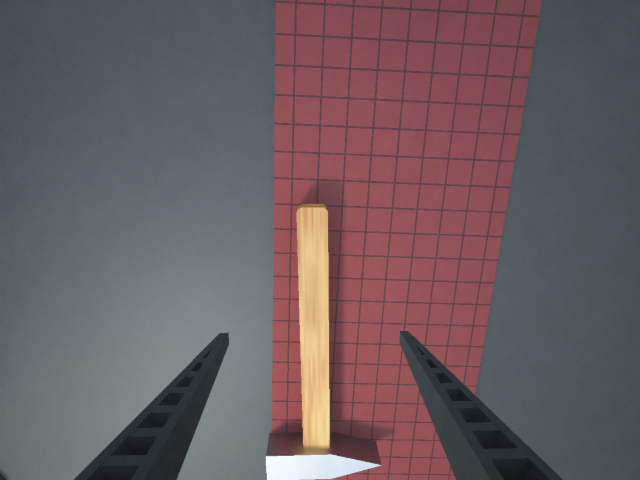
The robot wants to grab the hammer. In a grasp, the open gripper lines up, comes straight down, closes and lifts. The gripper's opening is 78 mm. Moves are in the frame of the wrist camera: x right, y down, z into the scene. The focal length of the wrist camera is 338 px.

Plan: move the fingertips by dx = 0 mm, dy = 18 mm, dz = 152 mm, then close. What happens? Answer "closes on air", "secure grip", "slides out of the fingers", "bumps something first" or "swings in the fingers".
swings in the fingers

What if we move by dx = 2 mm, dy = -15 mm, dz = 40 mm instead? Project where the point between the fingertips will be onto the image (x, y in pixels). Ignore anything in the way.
(319, 291)

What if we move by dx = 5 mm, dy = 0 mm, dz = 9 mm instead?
(324, 332)

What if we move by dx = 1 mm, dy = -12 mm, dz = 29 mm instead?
(318, 299)

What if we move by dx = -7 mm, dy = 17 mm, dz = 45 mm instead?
(303, 344)
